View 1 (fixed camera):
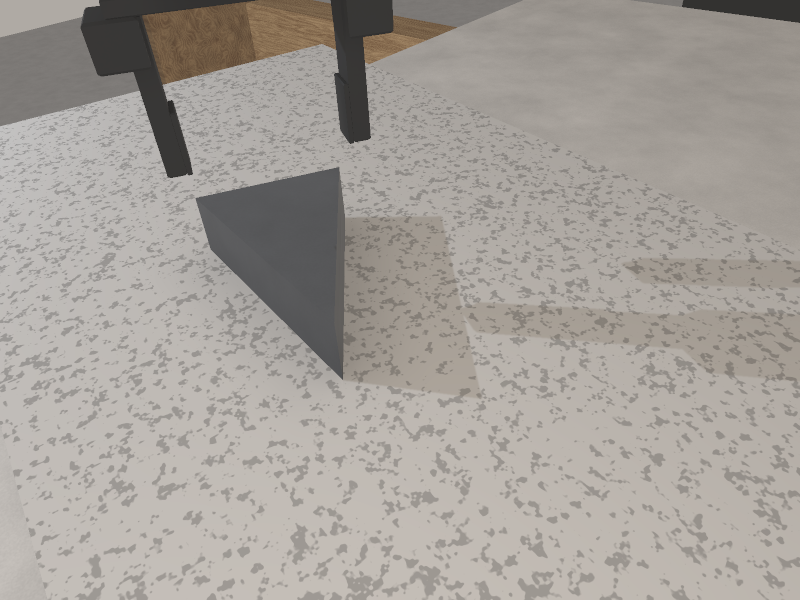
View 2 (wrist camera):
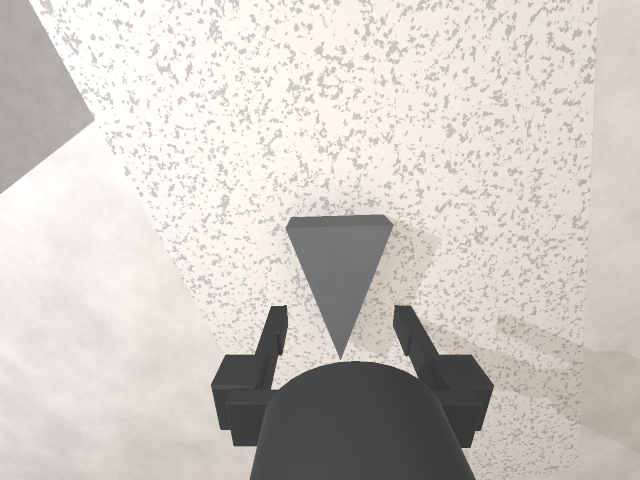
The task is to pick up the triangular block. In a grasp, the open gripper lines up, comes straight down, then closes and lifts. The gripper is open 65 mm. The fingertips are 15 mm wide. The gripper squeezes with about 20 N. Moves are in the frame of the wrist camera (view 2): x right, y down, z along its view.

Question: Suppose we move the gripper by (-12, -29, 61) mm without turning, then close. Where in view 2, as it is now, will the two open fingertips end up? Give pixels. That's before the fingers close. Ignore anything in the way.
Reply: (283, 260) and (359, 260)

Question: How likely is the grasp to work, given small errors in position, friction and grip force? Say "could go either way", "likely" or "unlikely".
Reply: unlikely

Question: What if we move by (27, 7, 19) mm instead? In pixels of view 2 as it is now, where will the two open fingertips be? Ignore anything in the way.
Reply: (330, 316) and (424, 316)

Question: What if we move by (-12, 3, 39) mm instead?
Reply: (278, 303) and (362, 303)

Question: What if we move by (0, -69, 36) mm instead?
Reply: (293, 210) and (379, 209)
